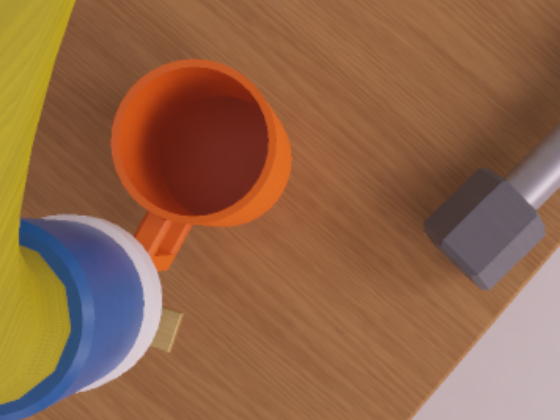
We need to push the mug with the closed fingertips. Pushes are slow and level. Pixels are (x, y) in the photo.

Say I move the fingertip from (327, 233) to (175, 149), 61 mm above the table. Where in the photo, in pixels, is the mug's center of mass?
(205, 163)

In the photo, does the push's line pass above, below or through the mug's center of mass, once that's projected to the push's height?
Through it

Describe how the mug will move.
It slides along with almost no turn.
